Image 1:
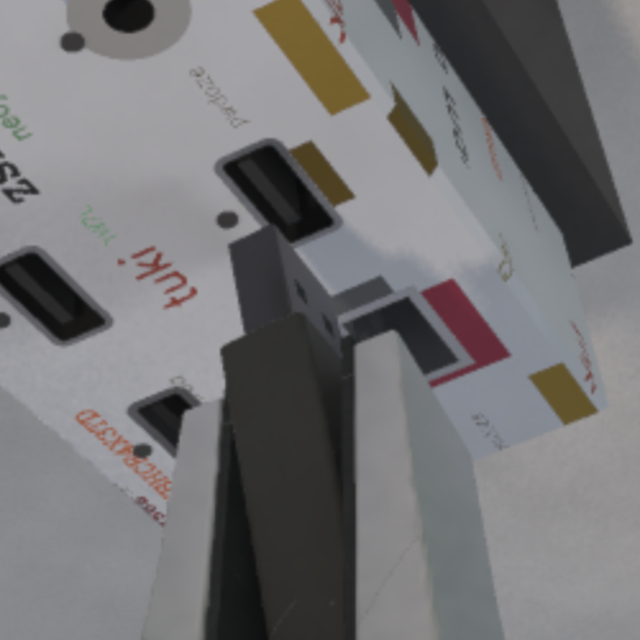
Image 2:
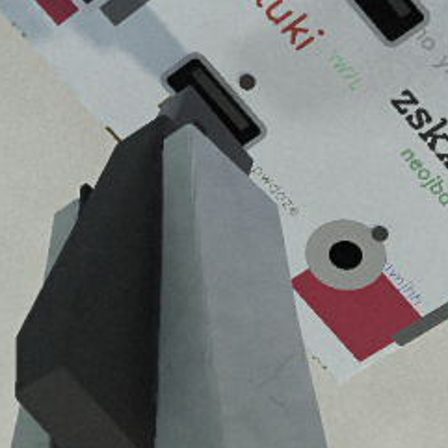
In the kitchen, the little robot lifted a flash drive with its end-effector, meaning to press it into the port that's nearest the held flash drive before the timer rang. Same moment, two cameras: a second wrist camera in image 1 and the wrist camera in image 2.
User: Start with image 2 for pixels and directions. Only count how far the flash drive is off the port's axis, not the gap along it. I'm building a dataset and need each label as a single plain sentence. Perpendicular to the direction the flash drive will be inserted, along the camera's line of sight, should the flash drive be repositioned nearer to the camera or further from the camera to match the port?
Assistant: It should be repositioned further from the camera.
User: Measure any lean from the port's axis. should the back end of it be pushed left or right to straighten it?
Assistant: right
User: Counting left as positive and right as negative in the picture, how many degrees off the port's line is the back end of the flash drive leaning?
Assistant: 2.3°
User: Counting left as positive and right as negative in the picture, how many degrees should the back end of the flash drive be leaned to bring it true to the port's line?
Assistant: -2.3°
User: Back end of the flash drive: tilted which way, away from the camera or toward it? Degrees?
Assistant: Away from the camera, 2.9°
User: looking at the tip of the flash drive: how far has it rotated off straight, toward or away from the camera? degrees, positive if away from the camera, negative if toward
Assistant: -2.9°
